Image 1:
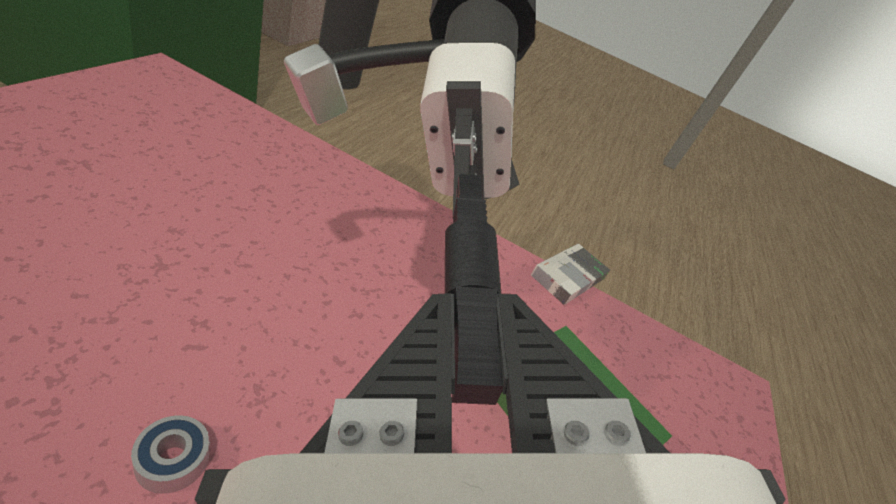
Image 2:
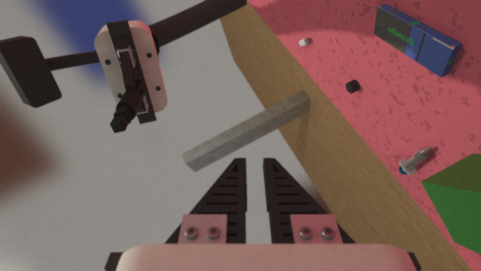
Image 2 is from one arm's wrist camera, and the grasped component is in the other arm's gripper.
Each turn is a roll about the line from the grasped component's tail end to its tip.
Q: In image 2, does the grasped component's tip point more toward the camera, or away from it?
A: Toward
